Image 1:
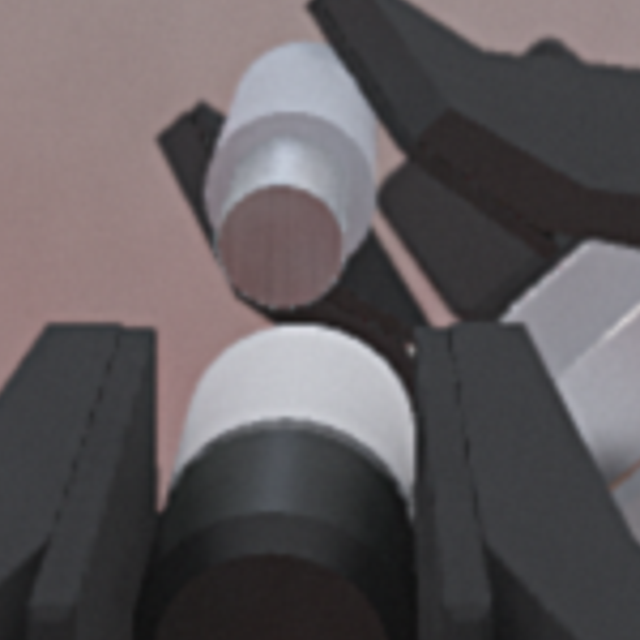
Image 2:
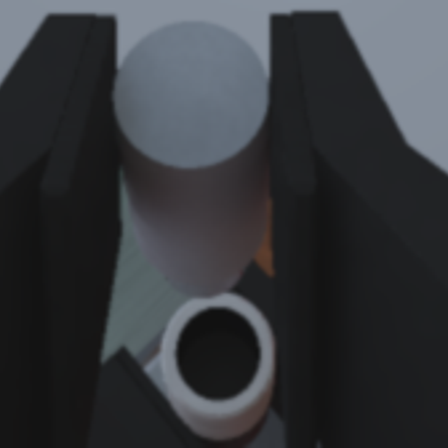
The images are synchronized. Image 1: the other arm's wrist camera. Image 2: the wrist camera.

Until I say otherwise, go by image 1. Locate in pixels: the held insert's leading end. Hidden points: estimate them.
(281, 245)
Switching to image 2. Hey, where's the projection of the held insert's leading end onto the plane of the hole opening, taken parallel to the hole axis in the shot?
(207, 306)
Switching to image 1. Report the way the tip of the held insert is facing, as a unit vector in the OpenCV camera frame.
[-0.02, 0.14, -0.99]
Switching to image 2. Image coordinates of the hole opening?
(218, 352)
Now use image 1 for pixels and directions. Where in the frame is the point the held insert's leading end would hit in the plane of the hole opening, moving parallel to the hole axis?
(258, 358)
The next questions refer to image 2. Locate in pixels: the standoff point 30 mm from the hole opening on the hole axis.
(213, 273)
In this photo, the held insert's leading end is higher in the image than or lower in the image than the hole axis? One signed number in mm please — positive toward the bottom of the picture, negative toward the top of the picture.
-4.9
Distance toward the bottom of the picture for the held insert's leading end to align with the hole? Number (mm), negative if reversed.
4.9
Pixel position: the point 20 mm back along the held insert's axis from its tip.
(197, 181)
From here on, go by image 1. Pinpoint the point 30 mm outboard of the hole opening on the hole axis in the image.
(321, 260)
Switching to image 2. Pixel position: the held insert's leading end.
(203, 252)
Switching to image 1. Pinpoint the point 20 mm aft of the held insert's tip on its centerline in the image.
(296, 164)
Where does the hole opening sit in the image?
(300, 432)
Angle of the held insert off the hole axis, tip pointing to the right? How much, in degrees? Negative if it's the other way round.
0
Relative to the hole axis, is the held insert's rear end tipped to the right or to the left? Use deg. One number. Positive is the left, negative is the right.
0
